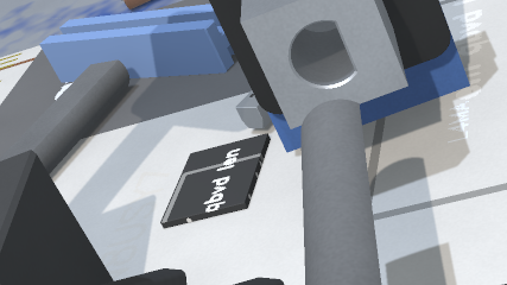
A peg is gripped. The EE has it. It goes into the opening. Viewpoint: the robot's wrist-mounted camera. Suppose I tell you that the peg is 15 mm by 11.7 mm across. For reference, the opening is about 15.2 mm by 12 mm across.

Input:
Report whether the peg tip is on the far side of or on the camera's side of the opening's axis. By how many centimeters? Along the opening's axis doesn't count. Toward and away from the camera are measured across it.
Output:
0.37 cm to the far side
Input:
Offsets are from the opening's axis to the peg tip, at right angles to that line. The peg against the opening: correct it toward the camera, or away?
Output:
toward the camera
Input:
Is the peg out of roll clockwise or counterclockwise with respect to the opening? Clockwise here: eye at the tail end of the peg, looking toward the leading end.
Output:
Clockwise
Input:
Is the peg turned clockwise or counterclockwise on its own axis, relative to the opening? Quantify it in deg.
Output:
17° clockwise
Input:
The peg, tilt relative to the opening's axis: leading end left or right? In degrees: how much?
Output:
1° right
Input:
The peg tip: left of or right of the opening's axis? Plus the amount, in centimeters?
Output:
0.08 cm right
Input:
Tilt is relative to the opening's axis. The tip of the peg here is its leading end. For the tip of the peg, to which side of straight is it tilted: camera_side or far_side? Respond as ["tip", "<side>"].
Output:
["tip", "camera_side"]
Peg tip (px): (339, 132)
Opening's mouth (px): (326, 54)
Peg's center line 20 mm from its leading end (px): (344, 193)
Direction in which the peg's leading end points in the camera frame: [-0.04, -0.52, 0.86]
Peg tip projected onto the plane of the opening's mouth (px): (331, 69)
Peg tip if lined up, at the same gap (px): (333, 116)
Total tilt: 3°
